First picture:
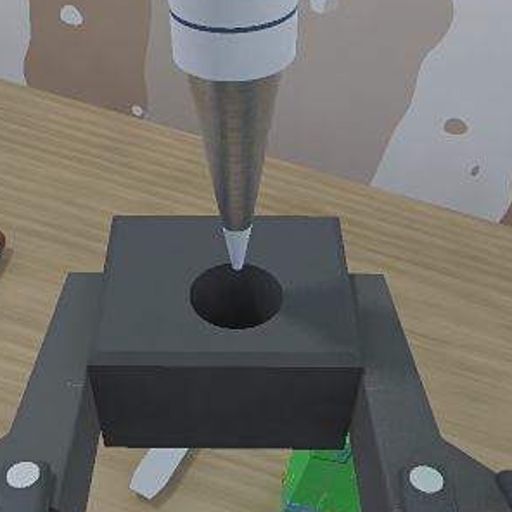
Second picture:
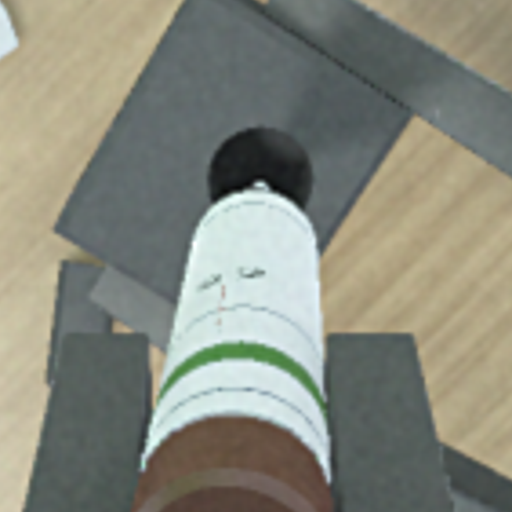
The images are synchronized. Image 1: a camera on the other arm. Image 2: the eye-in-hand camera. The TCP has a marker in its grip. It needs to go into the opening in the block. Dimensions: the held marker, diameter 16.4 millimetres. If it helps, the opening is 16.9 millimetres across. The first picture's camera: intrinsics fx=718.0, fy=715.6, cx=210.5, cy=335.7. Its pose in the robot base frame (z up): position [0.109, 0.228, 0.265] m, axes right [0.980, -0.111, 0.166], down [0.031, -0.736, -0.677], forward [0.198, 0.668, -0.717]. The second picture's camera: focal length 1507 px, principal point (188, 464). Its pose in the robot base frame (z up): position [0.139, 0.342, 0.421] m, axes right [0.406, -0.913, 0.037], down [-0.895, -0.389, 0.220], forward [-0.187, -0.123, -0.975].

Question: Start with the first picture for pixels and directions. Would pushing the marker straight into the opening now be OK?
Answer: Yes. It's lined up and straight, so slide it straight in.
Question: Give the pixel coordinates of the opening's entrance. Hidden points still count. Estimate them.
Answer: (236, 294)
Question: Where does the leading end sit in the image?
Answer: (237, 266)
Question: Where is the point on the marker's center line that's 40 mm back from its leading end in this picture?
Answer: (233, 38)
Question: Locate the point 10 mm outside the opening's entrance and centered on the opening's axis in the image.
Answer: (237, 252)
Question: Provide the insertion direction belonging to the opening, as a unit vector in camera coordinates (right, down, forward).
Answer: [0.01, 0.67, 0.74]
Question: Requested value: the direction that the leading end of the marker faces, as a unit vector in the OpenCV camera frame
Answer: [0.04, 0.68, 0.73]
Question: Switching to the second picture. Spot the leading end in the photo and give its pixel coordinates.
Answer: (260, 188)
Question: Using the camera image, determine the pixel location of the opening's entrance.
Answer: (260, 180)
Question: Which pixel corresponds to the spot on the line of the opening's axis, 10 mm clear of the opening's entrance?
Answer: (261, 194)
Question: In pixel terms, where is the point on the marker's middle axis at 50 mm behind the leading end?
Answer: (252, 278)
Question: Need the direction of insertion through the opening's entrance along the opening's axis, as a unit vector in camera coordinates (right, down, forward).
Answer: [0.03, -0.38, 0.93]
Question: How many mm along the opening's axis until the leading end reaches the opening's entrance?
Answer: 6.6 mm
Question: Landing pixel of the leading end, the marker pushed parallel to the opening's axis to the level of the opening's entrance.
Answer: (259, 179)
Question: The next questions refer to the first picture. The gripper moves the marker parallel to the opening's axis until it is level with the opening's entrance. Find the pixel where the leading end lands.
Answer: (236, 293)
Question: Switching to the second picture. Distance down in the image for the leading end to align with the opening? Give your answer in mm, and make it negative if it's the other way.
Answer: 0.2
